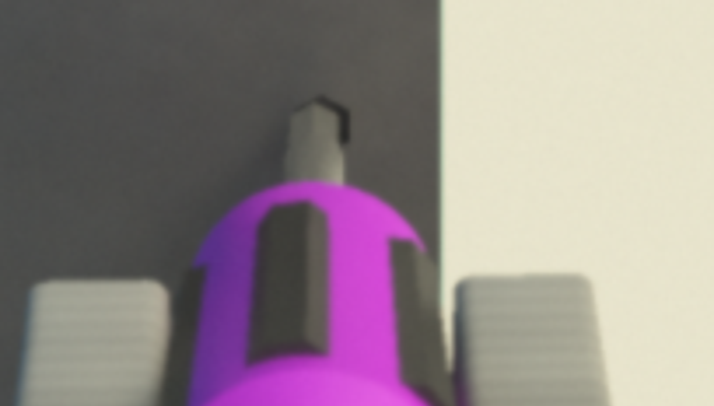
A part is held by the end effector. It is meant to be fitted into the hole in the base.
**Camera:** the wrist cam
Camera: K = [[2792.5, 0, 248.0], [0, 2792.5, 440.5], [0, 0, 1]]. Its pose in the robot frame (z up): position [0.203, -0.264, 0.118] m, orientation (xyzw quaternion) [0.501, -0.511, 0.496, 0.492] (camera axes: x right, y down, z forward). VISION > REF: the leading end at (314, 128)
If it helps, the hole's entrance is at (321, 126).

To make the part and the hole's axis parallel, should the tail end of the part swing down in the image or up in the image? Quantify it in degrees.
0°
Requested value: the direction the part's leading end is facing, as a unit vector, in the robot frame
[0.33, -0.94, 0.01]
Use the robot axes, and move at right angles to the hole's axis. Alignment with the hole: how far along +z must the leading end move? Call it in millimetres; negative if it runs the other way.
0.5
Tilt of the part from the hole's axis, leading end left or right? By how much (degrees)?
0°
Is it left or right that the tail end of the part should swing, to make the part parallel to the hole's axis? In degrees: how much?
0°
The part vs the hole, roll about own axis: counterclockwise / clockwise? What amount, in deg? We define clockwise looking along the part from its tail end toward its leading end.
0°
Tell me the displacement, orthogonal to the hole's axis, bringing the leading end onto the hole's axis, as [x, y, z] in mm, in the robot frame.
[0.1, 0.0, 0.5]
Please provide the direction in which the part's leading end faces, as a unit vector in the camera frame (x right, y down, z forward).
[0.03, -0.34, 0.94]
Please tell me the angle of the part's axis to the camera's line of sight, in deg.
13
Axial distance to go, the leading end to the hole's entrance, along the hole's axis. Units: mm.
Unclear when looking along the axis: roughly 0 to 19 mm. A look from the side would help.
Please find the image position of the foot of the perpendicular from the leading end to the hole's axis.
(321, 126)
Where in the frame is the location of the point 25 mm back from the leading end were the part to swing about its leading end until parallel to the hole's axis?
(315, 216)
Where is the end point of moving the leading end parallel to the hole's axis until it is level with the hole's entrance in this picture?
(314, 127)
